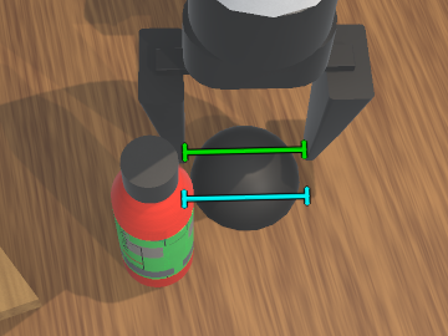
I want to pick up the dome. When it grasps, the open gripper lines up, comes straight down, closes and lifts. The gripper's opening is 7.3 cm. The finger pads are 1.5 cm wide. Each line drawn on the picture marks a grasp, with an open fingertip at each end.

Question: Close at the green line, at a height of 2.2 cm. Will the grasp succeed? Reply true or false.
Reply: false
